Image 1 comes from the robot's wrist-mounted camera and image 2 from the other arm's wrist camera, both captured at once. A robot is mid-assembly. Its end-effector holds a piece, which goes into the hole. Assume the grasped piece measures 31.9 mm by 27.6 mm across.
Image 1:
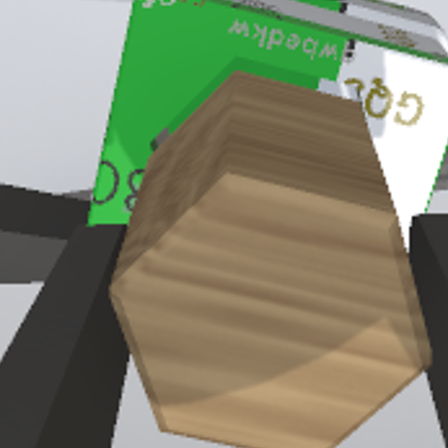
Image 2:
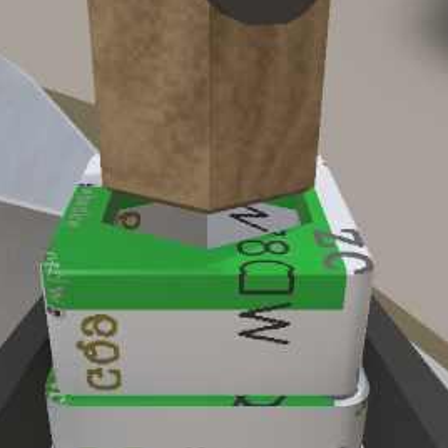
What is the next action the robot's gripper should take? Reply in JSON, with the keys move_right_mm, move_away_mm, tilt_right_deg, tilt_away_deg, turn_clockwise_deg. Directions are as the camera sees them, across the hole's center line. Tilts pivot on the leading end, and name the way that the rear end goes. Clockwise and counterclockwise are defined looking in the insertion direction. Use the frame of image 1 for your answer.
{"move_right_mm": 0.0, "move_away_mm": -0.2, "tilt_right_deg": 0, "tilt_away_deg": 0, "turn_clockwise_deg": 0}
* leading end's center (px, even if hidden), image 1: (270,184)
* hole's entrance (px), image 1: (269,173)
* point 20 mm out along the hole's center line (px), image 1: (271,231)
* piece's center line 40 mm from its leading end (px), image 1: (274,332)
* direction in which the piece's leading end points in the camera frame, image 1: [-0.03, -0.37, 0.93]
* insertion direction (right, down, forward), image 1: [-0.03, -0.37, 0.93]
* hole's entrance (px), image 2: (207,199)
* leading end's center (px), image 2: (208,173)
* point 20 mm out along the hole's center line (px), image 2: (207,54)
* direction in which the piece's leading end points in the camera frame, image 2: [0.00, 0.88, 0.48]
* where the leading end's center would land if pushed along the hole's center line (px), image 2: (208,199)
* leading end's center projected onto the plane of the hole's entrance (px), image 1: (269,174)
